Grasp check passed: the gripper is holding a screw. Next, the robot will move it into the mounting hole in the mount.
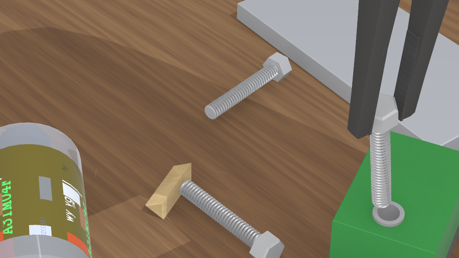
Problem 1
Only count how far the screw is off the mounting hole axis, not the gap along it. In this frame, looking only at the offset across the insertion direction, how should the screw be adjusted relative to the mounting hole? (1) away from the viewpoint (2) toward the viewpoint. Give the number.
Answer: 2

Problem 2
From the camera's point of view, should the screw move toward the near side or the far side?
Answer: Toward the near side.

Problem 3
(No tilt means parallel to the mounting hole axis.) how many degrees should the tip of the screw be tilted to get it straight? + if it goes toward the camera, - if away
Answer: +6°

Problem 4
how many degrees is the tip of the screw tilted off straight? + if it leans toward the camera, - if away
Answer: -6°
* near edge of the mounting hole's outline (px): (387, 220)

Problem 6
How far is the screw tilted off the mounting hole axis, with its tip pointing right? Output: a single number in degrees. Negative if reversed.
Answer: 5

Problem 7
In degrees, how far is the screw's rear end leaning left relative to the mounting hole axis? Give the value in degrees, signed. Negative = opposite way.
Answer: 5
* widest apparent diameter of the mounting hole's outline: 23 px
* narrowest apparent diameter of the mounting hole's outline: 17 px
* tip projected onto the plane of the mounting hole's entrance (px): (381, 204)
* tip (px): (381, 201)
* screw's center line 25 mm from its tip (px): (380, 161)
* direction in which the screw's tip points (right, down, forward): [0.12, 0.66, 0.74]
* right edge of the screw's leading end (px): (391, 201)
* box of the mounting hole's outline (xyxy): [377, 204, 400, 221]
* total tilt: 8°
